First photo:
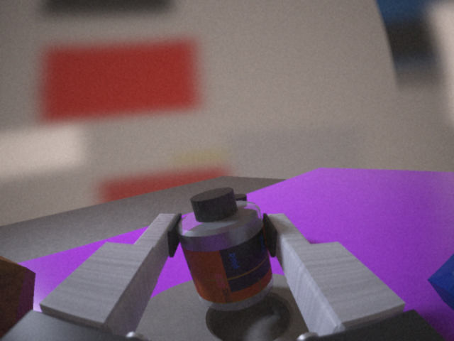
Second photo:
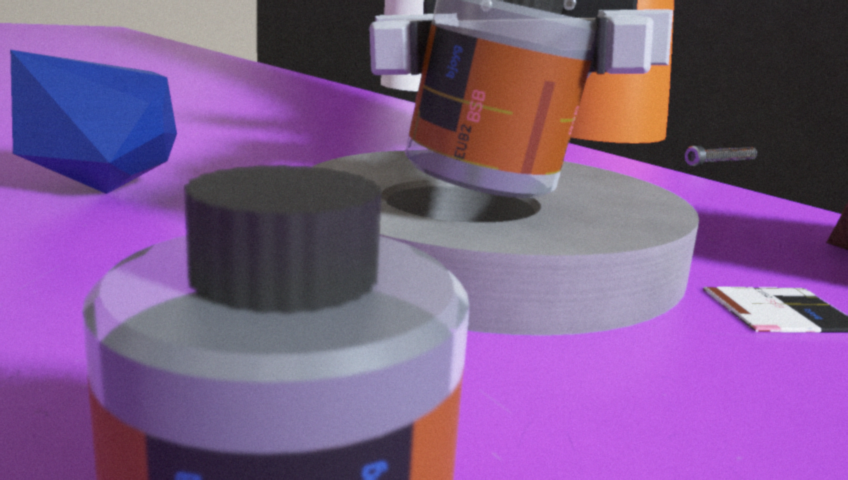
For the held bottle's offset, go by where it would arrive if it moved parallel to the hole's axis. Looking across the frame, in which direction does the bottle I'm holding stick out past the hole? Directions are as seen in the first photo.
To the left.

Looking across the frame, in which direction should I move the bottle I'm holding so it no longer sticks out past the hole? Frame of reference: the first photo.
To the right.

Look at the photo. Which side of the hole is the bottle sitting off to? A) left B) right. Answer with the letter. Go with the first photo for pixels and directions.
A

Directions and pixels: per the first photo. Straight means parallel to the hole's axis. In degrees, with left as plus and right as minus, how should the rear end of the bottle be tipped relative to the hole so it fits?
-9°

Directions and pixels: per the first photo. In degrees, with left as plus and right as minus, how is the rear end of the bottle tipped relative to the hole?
+9°

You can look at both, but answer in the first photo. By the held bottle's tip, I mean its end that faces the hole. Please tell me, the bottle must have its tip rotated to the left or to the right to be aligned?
To the left.

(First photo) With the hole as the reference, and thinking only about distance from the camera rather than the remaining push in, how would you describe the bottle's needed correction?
Closer to the camera

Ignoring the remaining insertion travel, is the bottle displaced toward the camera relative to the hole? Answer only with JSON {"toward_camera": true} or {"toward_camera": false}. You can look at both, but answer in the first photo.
{"toward_camera": false}

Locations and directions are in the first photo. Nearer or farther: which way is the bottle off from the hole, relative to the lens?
Farther
